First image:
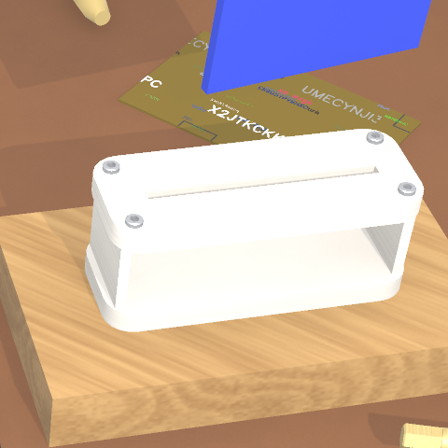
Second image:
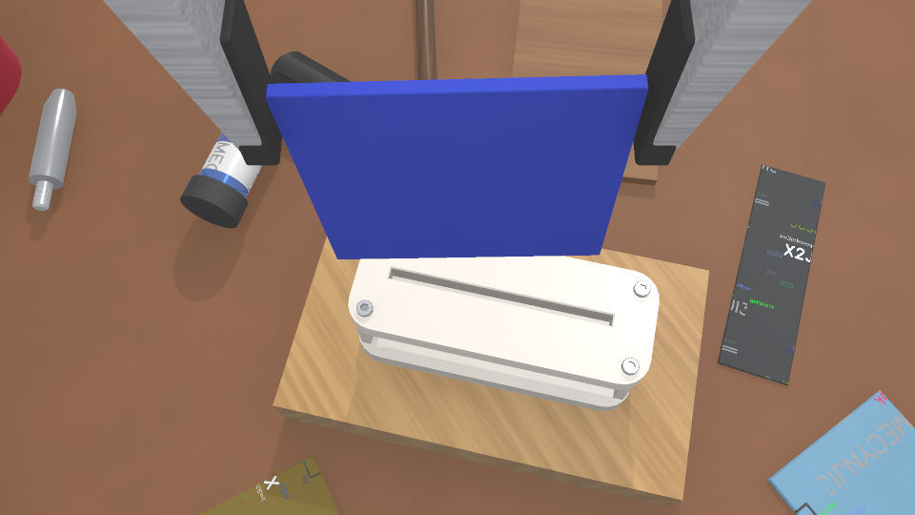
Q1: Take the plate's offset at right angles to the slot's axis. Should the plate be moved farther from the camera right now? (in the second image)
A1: Yes

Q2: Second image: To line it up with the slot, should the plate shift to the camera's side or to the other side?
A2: the other side

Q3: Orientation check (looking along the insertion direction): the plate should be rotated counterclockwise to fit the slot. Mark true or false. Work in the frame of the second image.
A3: False

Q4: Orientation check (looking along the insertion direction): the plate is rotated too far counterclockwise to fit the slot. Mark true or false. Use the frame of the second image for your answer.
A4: True

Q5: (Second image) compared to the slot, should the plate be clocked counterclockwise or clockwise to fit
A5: clockwise

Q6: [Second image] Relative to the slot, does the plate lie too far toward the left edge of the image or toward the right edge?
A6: It lies too far toward the left edge.

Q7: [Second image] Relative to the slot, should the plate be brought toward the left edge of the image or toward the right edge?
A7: It should be brought toward the right edge.

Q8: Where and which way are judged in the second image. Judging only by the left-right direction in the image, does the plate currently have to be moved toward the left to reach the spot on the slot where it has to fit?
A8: No

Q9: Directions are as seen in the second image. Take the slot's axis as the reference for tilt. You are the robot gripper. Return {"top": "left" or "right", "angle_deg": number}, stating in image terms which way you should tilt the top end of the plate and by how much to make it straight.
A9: {"top": "right", "angle_deg": 2.4}

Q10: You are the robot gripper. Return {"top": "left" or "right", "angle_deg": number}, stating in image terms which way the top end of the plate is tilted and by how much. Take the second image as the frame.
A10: {"top": "left", "angle_deg": 2.4}
